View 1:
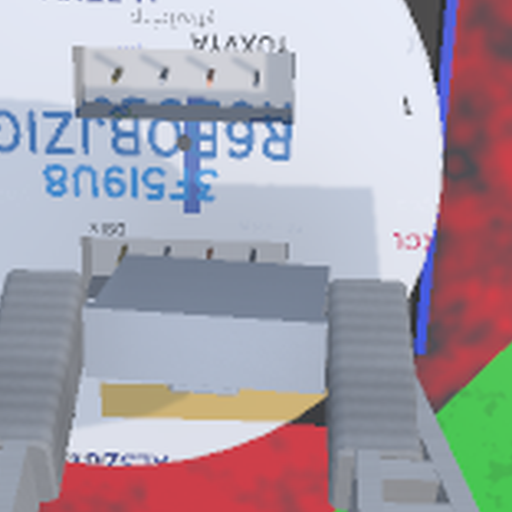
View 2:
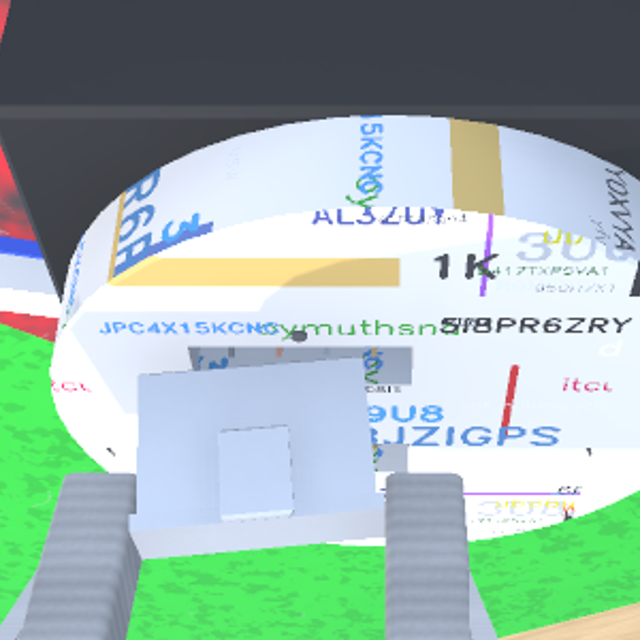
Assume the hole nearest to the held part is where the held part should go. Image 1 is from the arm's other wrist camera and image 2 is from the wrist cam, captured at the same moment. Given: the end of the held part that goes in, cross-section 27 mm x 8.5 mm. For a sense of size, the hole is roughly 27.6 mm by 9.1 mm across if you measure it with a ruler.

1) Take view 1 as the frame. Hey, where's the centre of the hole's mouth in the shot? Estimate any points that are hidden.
x=184, y=271

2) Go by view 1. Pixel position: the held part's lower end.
x=226, y=289

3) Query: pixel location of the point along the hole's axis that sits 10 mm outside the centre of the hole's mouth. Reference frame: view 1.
x=178, y=301

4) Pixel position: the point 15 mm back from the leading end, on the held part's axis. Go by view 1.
x=209, y=334

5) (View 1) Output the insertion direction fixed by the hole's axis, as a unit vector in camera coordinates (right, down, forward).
[0.01, -0.42, 0.91]

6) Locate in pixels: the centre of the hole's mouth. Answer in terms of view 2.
x=302, y=366

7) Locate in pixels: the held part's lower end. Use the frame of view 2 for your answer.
x=253, y=380

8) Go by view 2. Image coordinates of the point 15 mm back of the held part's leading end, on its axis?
x=259, y=494

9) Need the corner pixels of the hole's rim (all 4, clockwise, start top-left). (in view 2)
x=187, y=347, x=413, y=347, x=411, y=384, x=196, y=384

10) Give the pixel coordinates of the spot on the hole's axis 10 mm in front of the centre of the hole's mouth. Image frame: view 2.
x=299, y=437

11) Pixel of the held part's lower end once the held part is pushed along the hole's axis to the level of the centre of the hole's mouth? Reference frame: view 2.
x=255, y=360

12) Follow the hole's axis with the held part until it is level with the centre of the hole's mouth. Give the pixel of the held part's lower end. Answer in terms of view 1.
x=227, y=281

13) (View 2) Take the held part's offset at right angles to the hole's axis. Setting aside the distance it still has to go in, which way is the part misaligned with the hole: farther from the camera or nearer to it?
Nearer

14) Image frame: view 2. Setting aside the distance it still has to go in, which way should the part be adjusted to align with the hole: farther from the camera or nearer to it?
Farther

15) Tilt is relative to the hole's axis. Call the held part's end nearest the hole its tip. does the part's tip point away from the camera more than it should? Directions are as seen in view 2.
no

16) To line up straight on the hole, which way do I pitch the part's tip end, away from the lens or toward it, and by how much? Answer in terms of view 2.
Away from the lens, 2°

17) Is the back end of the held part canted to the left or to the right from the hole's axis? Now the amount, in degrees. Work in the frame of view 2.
Right, 6°

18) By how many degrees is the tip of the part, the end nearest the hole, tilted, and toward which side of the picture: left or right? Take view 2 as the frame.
6° to the left

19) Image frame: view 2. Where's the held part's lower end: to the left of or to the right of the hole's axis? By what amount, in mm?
Left, 6 mm

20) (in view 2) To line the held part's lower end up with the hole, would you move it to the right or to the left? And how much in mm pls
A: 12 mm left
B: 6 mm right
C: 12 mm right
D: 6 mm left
B

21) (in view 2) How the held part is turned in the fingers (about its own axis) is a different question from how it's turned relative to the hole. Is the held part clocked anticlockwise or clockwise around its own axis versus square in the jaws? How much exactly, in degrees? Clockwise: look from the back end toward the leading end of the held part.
0°

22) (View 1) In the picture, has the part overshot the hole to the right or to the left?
It has overshot to the right.

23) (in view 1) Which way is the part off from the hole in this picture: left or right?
right
